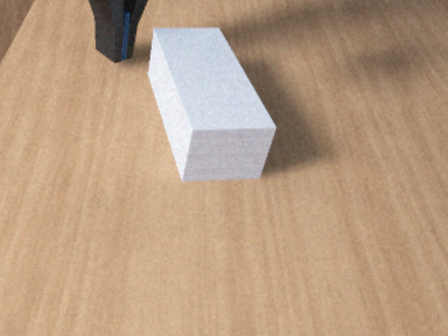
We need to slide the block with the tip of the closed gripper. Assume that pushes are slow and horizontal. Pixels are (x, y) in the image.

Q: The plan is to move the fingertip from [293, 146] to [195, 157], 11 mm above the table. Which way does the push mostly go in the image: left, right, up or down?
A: left

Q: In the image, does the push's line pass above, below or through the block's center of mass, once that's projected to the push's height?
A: Below it

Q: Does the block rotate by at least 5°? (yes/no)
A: yes
